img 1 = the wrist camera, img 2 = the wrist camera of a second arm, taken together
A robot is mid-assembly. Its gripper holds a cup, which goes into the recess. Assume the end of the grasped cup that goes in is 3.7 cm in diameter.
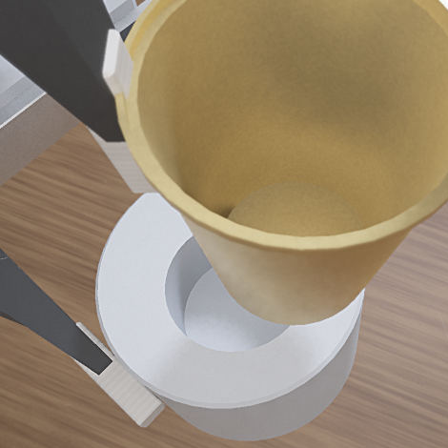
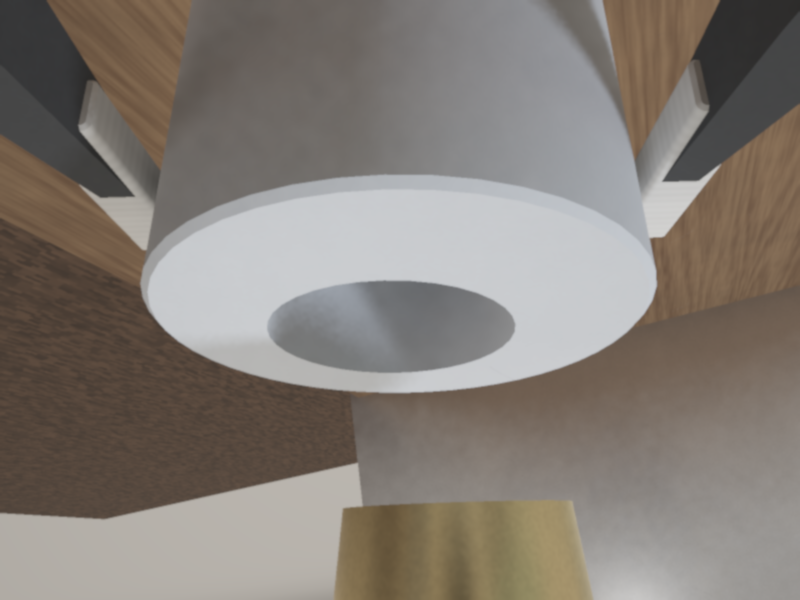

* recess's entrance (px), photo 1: (236, 281)
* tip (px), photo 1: (294, 248)
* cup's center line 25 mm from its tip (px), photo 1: (297, 198)
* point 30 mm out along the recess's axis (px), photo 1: (217, 231)
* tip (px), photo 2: (455, 505)
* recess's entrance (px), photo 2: (391, 334)
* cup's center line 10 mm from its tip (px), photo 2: (459, 571)
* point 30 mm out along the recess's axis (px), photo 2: (391, 534)
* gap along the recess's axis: 0.0245 m
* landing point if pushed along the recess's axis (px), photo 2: (449, 362)
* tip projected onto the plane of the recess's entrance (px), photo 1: (299, 288)
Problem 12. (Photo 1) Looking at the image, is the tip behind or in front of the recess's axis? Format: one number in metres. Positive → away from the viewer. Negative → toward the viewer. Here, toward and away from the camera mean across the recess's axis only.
-0.0063
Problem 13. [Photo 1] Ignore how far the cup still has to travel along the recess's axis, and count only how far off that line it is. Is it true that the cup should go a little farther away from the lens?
Yes
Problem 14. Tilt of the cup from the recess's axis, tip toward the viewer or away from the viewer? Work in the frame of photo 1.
away
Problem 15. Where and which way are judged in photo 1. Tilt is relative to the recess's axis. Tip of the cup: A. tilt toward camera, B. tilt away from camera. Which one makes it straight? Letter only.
A
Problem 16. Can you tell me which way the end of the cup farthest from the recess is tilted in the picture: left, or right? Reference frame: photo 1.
Right
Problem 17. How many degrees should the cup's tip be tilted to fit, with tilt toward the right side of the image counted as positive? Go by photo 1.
4°
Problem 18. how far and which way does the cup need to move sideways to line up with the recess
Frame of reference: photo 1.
16.2 mm left
